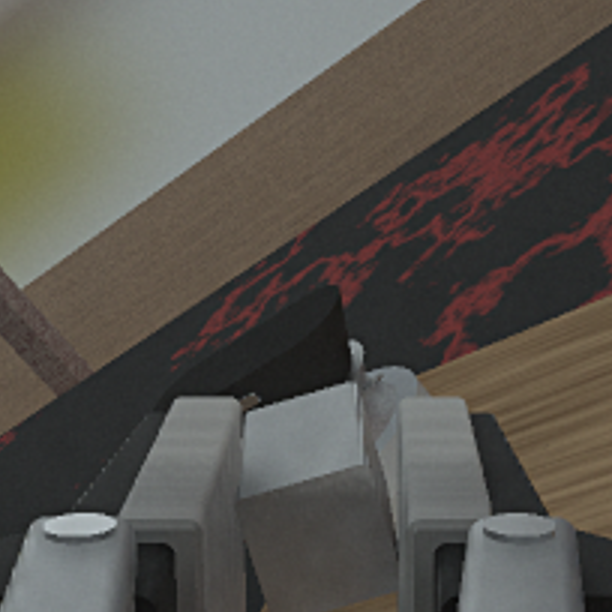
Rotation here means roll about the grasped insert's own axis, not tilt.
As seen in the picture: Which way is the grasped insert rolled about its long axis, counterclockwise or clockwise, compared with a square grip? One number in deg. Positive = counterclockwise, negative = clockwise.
16.2
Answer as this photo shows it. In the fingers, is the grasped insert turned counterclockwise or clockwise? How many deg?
counterclockwise, 16.2°
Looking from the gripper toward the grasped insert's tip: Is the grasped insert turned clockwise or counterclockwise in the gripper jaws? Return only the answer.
counterclockwise
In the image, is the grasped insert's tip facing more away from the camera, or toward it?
away
